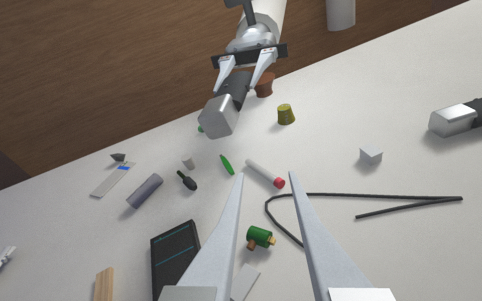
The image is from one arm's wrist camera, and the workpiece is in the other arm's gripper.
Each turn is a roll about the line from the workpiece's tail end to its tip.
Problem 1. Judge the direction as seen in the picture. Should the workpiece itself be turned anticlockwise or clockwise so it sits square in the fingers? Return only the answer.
Clockwise

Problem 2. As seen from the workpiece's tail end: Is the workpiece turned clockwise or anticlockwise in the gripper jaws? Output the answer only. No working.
Clockwise

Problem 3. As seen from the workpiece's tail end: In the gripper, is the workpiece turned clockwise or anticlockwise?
Clockwise

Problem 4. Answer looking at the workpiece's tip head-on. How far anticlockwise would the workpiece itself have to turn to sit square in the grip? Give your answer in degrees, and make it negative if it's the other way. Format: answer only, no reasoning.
-11
